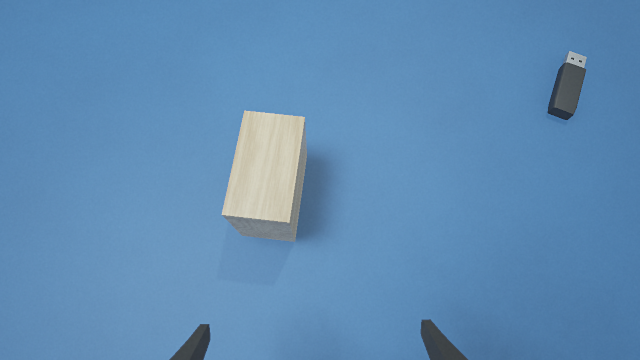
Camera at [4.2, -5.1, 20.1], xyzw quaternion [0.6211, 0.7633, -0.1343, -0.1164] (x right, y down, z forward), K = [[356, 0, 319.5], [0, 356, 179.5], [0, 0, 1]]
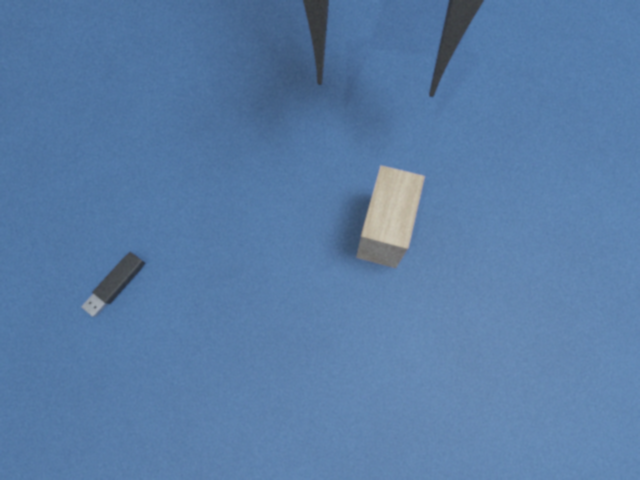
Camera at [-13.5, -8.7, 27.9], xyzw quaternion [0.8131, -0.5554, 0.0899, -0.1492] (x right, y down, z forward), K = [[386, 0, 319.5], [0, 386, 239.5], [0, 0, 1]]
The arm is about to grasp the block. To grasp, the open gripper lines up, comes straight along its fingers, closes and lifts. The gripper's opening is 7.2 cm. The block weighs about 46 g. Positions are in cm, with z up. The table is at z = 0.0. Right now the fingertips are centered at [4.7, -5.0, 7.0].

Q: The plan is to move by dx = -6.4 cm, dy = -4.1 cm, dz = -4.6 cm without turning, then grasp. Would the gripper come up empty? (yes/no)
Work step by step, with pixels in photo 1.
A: Open fingertips: [197, 181] and [333, 179]
Their height above the table: 2.4 cm
Way in: clear.
The fingers overlap it by 3.0 cm from their tips.
Width at the pads: 3.3 cm
Once gripped, the pads press on it head-on.
Weight: about 46 g
Center of mass: [271, 180]
The pads can hold that.
Answer: no

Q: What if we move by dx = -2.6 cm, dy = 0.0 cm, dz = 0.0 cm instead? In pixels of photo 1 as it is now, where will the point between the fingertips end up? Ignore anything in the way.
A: [330, 252]

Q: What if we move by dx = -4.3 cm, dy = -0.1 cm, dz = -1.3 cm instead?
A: [334, 218]

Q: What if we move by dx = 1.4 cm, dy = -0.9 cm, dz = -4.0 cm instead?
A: [289, 354]

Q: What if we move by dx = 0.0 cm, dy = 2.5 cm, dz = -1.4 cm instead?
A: [382, 341]

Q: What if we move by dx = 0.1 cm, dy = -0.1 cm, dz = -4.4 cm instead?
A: [313, 325]

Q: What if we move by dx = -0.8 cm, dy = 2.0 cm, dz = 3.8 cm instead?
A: [401, 318]
